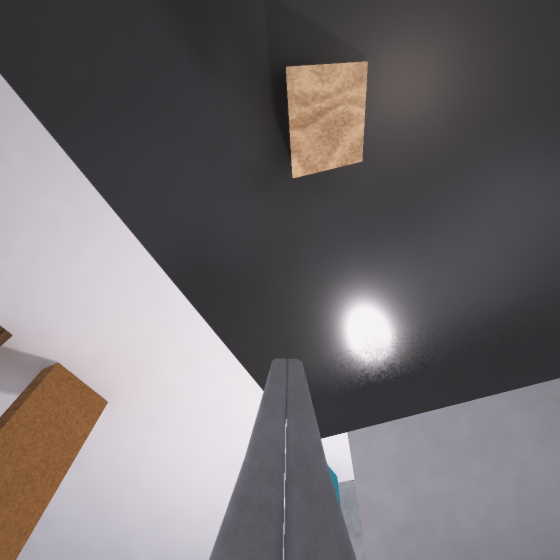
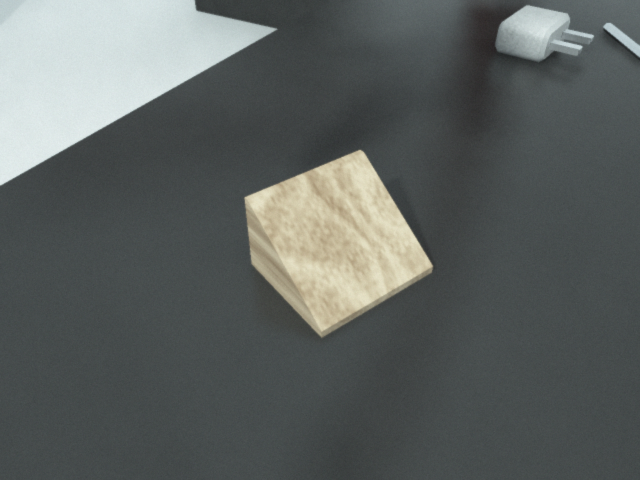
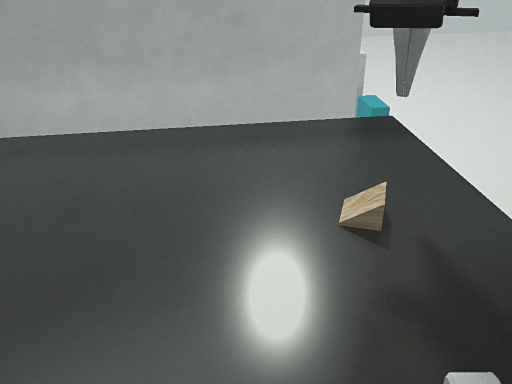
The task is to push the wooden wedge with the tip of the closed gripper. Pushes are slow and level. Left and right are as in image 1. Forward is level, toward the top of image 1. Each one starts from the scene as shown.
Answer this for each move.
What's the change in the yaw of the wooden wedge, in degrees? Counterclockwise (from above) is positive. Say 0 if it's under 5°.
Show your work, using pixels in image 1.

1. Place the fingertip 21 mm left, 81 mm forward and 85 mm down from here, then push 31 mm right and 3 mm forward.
Center of mass: (317, 120)
Path: (251, 129) to (310, 124)
The line of the push goes through the center of mass.
That leaves almost no lever to turn it.
Answer: 0

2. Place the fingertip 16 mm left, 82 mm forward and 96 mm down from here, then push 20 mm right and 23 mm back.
Center of mass: (317, 120)
Path: (263, 123) to (298, 167)
Looking along the push, its line passes 23 mm right of the center of mass.
Pushing on the right turns it counterclockwise.
Answer: 19
